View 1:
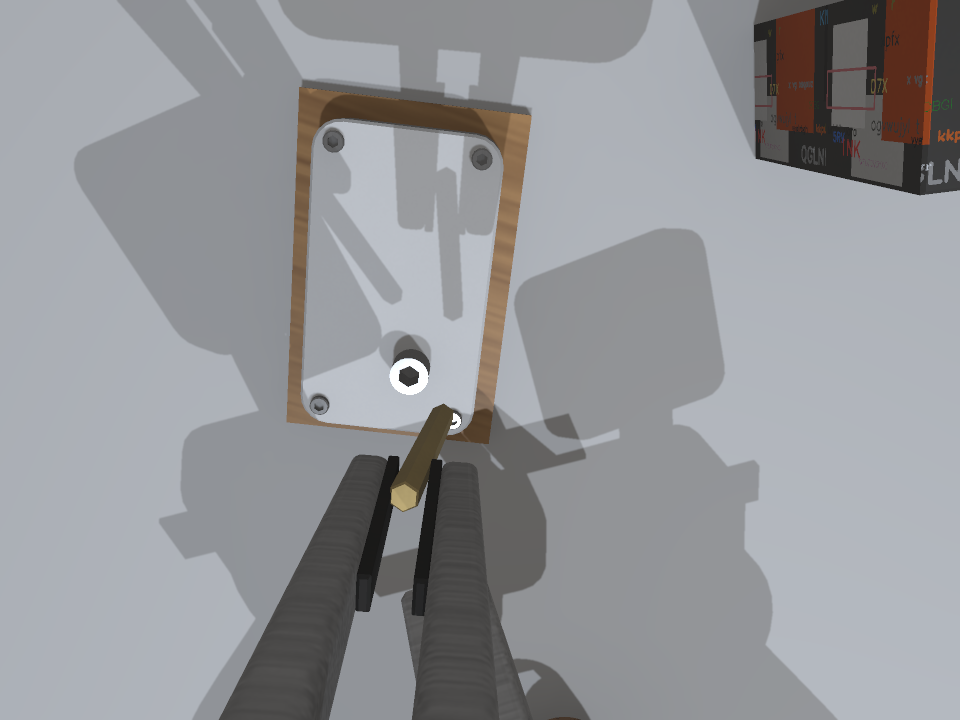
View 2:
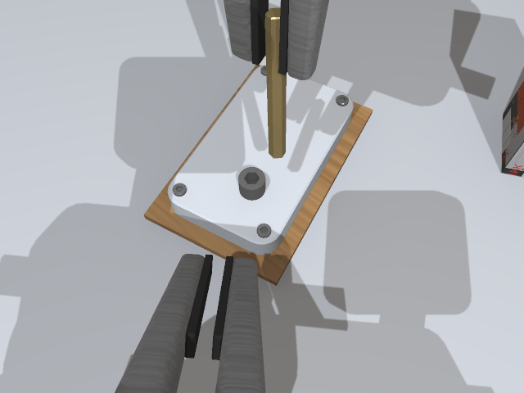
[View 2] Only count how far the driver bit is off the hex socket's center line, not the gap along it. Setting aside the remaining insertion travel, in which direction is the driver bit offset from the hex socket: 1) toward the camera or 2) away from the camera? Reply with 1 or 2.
1
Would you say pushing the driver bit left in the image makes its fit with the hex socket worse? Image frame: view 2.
No
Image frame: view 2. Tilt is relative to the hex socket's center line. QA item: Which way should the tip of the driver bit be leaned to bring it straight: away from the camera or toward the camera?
The tip should be leaned 8° away from the camera.
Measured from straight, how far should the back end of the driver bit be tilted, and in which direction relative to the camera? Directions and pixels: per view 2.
8°, toward the camera
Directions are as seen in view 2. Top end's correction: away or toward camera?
toward
